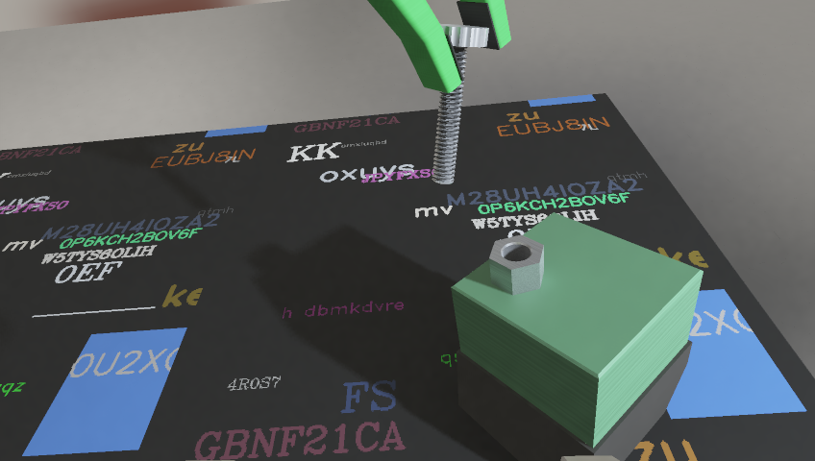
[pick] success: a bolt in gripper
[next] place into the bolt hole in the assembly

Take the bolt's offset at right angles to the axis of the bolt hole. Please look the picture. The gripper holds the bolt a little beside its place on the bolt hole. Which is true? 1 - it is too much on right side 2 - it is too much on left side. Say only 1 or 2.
2
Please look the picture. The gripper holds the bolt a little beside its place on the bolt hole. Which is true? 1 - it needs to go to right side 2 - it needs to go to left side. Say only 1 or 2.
1
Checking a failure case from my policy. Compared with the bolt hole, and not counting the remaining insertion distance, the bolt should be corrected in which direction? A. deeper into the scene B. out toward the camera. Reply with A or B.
B
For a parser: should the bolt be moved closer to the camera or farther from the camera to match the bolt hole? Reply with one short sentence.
It should be moved closer to the camera.
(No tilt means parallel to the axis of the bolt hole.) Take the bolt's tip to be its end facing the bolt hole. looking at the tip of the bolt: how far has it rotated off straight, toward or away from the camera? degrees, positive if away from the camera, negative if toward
-12°
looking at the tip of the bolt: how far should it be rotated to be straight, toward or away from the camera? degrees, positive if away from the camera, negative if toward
+12°
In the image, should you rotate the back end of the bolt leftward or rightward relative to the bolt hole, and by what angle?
Leftward, 12°
